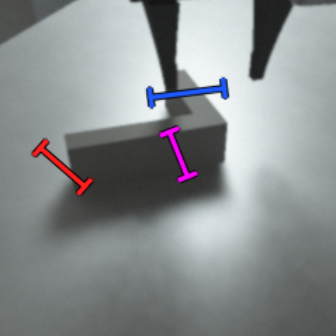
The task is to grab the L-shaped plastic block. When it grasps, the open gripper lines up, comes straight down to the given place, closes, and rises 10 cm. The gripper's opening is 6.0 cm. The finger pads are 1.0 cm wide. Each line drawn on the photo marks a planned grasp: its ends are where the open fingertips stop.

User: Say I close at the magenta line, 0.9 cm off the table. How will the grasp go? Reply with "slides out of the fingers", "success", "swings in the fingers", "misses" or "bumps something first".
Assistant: success
